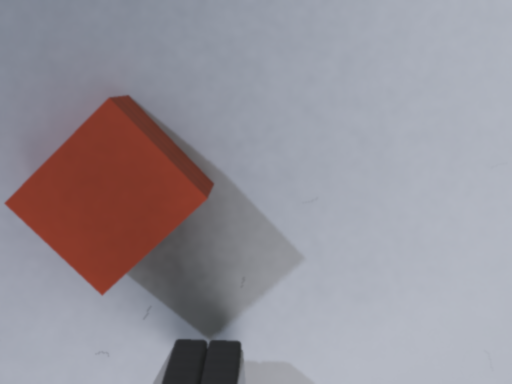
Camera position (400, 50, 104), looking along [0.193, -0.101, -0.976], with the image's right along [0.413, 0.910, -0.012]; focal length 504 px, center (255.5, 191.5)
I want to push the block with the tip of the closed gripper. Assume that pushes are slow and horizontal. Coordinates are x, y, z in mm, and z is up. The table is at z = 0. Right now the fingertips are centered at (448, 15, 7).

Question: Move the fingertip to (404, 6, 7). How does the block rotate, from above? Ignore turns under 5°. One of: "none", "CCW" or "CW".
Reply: CW

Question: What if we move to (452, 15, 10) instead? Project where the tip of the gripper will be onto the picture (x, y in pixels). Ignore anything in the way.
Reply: (215, 381)

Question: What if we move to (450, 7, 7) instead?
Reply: (176, 379)

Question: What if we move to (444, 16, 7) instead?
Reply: (203, 340)

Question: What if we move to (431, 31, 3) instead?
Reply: (242, 252)
